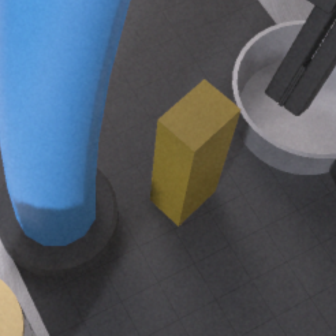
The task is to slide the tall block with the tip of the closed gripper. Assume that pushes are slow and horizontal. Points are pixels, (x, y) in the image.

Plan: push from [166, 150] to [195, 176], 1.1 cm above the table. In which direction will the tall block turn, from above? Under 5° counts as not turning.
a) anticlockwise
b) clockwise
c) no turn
b
